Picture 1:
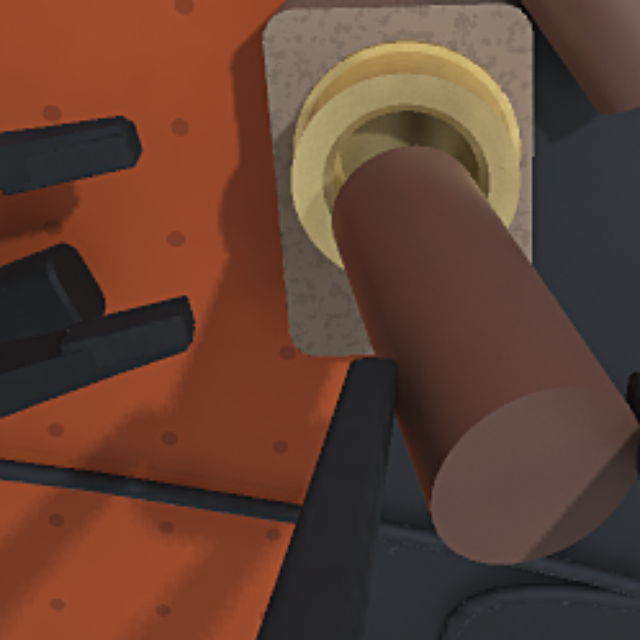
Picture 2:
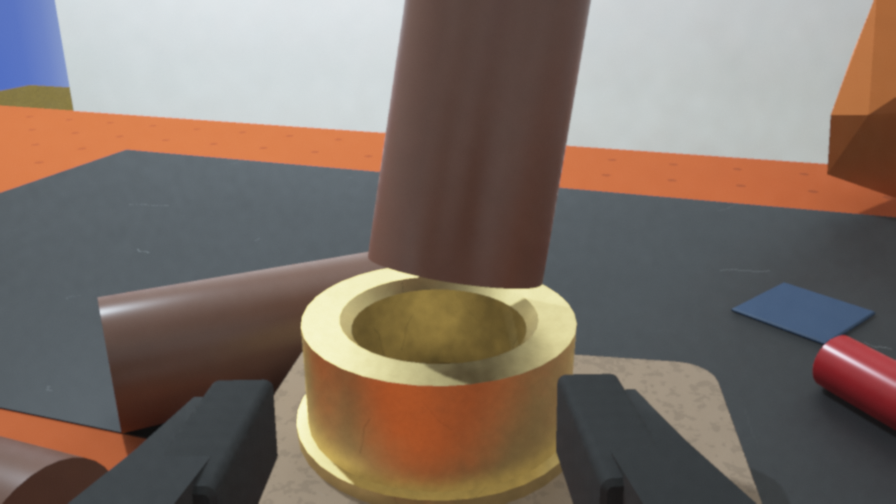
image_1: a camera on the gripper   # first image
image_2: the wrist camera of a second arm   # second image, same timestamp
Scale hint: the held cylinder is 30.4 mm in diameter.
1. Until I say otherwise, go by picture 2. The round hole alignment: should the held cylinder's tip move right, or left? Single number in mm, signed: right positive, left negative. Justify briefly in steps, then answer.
Tip at (455, 269), round hole at (439, 314)
Gap along the axis ≈ 9.1 mm
Pushed straight in, it lands at (454, 316)
Its miss has a component of 15.7 px right
Scale that way ≈ 5.63 px/mm
Offset = 15.7 / 5.63 = 2.8 mm
=> -2.8
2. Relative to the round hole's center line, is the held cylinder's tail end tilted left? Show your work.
Tip at (455, 269)
30 mm back along its center line: (482, 94)
If it were straight, that would be at (456, 94)
The difference has a component of 27.2 px right
At about 6.11 px/mm, that's 27.2 / 6.11 = 4.5 mm
Its tail end leans asin(4.5 / 30) = 9° that way, so its tip points left
=> No
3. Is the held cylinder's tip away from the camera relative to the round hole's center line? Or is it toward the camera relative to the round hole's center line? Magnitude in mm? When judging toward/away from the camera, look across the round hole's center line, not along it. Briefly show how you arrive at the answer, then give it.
Picture 2: tip at (455, 269), round hole at (439, 314)
Picture 1: tip at (406, 213), round hole at (406, 184)
Let g be the gap along the axis, d the offset away from picture 2's camera, and s the offset to the right in picture 2
s ≈ 2.8 mm
In picture 2 it looks 7.9 mm out along the axis: 0.9 g + 0.44 d = 7.9
In picture 1 it looks 0.1 mm across the axis (right is positive): 0.98 d + 0.22 s = 0.1
Solving: g = 9.0 mm, d = -0.5 mm
=> Toward, 0.5 mm
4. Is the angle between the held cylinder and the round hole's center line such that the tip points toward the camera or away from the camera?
Toward
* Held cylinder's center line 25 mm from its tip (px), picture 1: (440, 281)
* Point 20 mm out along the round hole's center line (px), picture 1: (404, 223)
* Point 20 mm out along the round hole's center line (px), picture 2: (439, 207)
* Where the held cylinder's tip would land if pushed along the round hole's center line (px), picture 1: (406, 196)
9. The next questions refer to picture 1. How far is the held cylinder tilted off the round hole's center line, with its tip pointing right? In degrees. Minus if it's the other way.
-15
